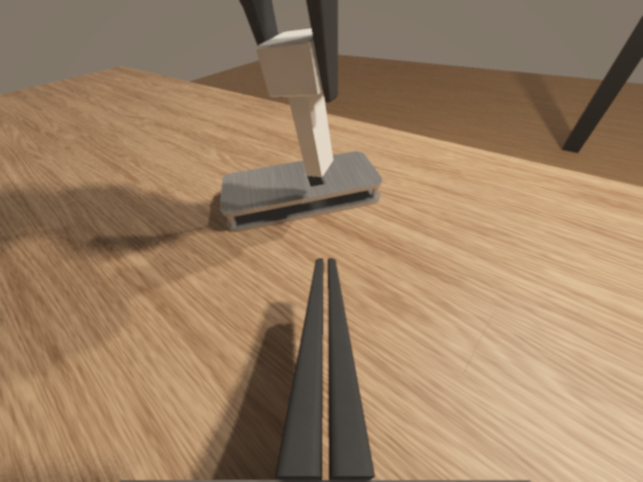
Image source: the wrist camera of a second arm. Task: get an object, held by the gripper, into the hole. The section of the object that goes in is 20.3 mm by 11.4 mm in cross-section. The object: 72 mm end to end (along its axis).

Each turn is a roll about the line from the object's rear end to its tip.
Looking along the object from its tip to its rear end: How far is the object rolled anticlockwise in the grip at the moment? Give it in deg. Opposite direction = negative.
-14
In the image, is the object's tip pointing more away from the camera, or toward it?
Away
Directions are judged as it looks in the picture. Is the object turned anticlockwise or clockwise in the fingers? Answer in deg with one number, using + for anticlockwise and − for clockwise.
14
